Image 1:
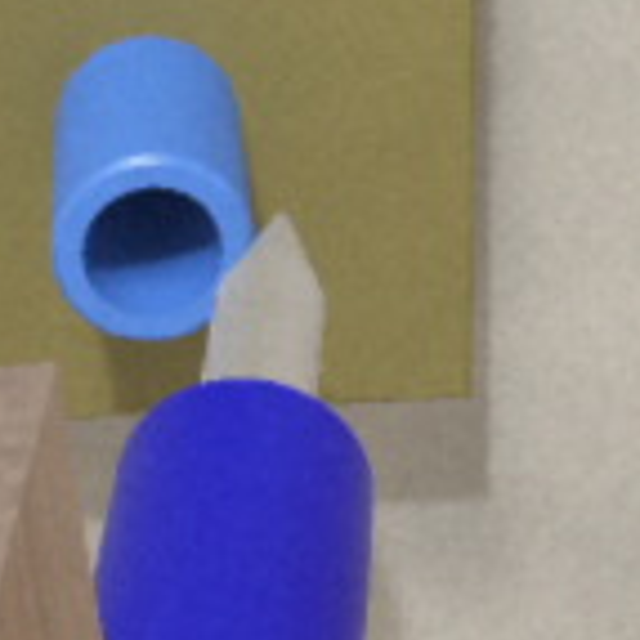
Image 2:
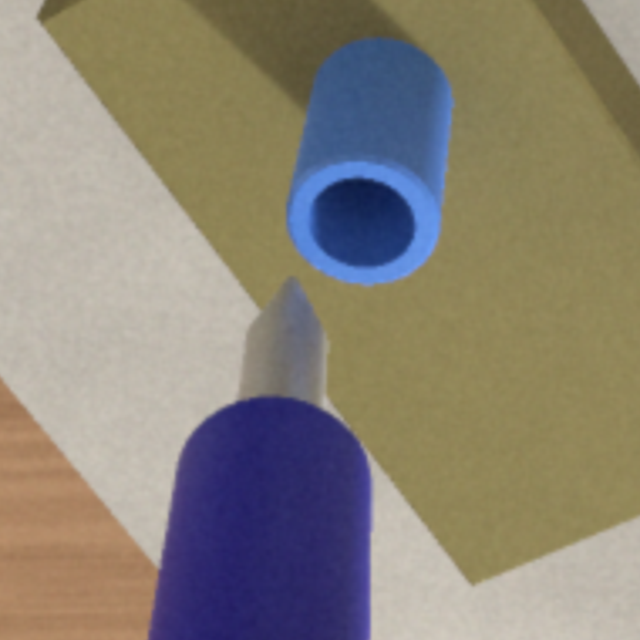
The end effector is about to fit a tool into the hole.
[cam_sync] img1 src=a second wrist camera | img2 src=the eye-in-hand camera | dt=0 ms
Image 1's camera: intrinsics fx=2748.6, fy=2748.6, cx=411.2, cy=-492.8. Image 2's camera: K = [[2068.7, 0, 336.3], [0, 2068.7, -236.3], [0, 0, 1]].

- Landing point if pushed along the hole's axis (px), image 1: [281, 218]
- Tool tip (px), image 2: [292, 281]
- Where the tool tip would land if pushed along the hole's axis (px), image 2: [292, 279]
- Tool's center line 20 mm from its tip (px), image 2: [277, 442]
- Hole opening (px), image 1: [152, 251]
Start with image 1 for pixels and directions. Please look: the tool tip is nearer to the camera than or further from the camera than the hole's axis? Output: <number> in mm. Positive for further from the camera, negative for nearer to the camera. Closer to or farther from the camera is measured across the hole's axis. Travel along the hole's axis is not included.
-1.1
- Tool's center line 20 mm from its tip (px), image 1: [251, 437]
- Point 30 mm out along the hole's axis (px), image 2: [311, 528]
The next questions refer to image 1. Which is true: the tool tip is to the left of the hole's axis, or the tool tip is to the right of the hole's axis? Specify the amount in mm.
7.1 mm right
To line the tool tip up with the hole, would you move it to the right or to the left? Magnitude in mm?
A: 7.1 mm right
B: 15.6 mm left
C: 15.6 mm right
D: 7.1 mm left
D
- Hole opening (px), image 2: [361, 223]
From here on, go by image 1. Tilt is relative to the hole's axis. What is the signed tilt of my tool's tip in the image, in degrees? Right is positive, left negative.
8°
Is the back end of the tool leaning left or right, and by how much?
Left, 8°
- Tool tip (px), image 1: [281, 220]
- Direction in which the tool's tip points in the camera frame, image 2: [0.03, -0.27, 0.96]
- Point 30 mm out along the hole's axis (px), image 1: [166, 574]
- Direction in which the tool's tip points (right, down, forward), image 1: [0.03, -0.27, 0.96]
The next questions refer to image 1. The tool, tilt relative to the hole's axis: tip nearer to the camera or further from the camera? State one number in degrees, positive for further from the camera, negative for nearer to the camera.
-3
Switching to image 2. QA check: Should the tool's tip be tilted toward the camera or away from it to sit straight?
The tip should be tilted 8° toward the camera.
